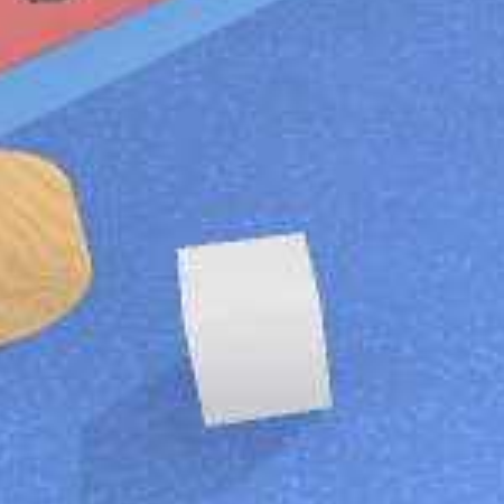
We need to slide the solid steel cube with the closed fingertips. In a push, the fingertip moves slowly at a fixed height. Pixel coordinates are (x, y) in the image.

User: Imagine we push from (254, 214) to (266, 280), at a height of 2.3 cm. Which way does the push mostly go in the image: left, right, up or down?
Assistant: down

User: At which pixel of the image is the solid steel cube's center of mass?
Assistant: (255, 328)

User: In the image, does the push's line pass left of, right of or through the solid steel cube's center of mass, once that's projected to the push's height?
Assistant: Right of it

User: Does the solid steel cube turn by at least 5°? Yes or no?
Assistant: Yes
